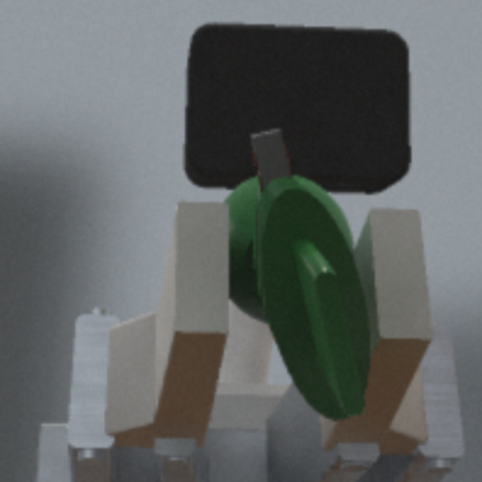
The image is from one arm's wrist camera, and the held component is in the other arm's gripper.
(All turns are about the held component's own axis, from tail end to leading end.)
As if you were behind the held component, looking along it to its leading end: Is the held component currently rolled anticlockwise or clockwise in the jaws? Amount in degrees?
Clockwise, 15°
